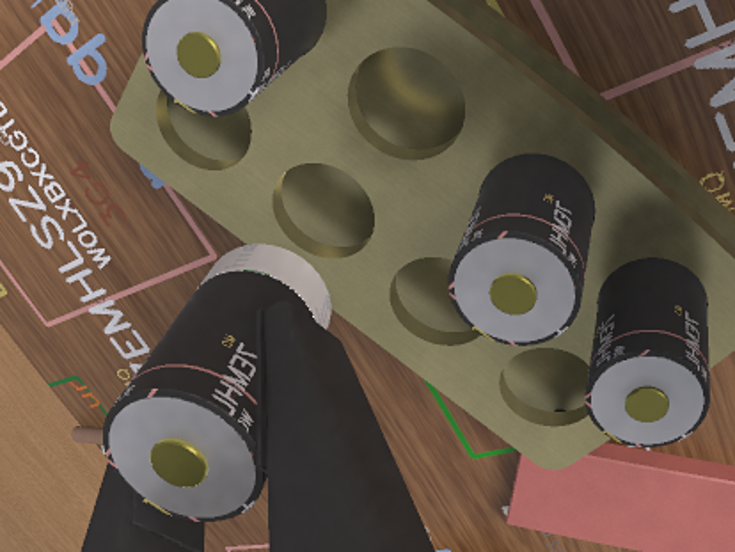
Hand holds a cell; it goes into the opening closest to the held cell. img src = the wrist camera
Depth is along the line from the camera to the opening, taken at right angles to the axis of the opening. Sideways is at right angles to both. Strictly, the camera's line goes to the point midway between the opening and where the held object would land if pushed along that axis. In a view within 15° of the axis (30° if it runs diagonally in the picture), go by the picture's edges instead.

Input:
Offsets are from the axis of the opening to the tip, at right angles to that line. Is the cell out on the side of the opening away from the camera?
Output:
No
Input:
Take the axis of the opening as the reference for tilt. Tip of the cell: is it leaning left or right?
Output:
Left.
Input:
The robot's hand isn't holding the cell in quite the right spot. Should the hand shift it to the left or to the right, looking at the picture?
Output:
It should shift it to the left.
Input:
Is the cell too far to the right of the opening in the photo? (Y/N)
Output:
Y
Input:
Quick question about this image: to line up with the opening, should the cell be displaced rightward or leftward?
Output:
It should be displaced leftward.
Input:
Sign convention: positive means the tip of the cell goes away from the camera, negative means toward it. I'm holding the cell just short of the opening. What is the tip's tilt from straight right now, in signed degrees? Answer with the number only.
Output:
11.5
